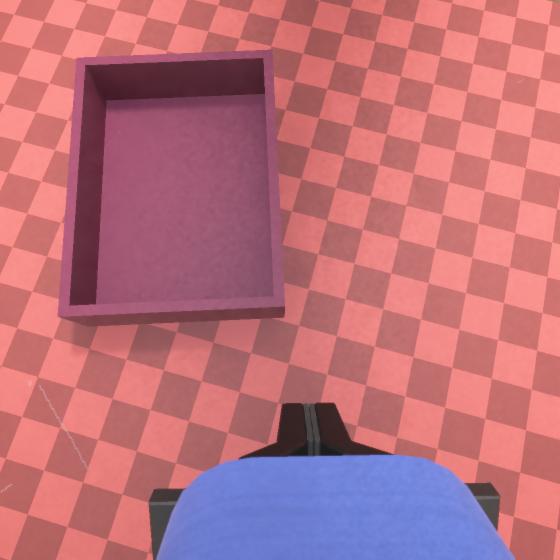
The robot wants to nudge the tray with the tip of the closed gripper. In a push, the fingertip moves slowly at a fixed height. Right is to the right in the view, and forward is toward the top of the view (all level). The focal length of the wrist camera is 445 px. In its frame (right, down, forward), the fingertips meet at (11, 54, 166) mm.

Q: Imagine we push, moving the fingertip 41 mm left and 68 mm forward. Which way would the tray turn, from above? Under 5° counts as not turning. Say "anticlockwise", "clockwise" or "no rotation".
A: no rotation

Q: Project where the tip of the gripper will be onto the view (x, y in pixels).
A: (206, 250)
